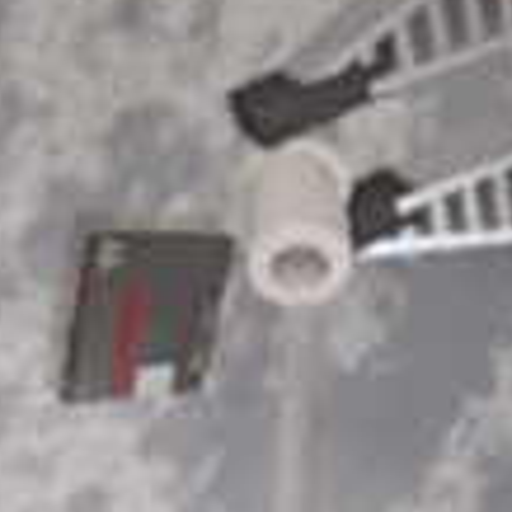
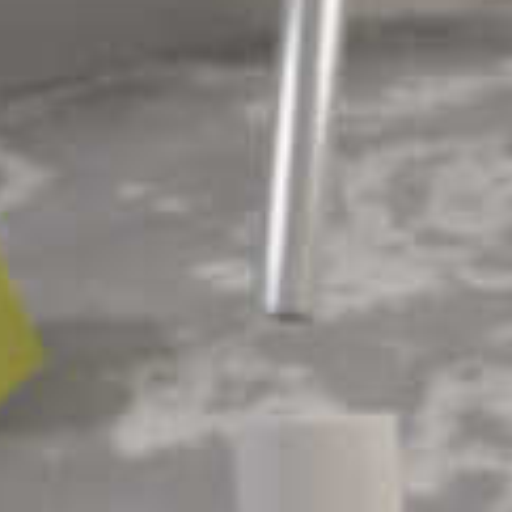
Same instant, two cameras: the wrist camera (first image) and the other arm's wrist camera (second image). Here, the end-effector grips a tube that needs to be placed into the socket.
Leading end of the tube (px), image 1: [303, 321]
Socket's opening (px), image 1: [299, 267]
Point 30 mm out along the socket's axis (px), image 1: [313, 410]
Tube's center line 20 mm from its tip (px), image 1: [301, 411]
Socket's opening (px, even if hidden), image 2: [315, 418]
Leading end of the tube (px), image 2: [288, 317]
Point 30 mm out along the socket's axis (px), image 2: [303, 114]
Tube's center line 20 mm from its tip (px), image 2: [303, 123]
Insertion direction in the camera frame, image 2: [0.05, 1.00, -0.07]
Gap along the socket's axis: 9.7 mm
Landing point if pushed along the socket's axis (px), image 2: [292, 419]
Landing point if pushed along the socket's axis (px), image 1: [299, 279]

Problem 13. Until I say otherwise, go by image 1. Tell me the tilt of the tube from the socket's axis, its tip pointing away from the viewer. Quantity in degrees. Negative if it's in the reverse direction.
5

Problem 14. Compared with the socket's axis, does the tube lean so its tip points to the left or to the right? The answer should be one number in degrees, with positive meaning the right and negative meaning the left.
4

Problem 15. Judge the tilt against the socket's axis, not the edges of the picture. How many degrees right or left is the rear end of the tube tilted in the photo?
4° left.

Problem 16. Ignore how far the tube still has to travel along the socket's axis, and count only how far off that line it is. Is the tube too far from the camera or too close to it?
Too far from the camera, by 2.2 mm.

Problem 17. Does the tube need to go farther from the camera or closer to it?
Closer to the camera, by 2.2 mm.
